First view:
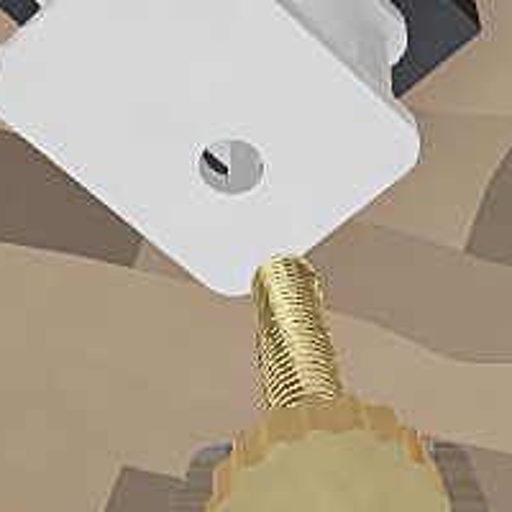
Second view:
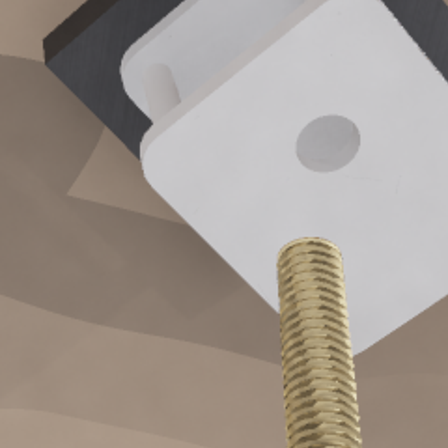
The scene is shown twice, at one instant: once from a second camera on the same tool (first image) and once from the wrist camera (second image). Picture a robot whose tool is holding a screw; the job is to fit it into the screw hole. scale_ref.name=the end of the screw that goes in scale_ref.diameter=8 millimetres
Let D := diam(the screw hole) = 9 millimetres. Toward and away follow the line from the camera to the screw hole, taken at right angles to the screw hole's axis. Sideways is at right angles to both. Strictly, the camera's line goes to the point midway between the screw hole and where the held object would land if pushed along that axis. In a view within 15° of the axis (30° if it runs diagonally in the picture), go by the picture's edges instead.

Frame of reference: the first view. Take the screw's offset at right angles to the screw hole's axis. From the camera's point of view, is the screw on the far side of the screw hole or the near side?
The near side
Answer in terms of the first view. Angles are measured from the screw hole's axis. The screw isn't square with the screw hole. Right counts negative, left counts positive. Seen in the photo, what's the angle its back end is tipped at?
-5°
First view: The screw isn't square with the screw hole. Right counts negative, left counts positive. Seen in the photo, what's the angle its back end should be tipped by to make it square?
5°
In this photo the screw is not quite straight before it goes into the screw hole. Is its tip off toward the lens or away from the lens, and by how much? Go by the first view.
Away from the lens, 17°
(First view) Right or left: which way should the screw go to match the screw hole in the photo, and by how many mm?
Left, 8 mm
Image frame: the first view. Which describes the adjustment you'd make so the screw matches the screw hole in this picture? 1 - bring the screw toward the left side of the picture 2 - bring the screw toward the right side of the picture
1
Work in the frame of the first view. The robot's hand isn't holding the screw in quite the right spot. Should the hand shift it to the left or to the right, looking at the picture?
It should shift it to the left.
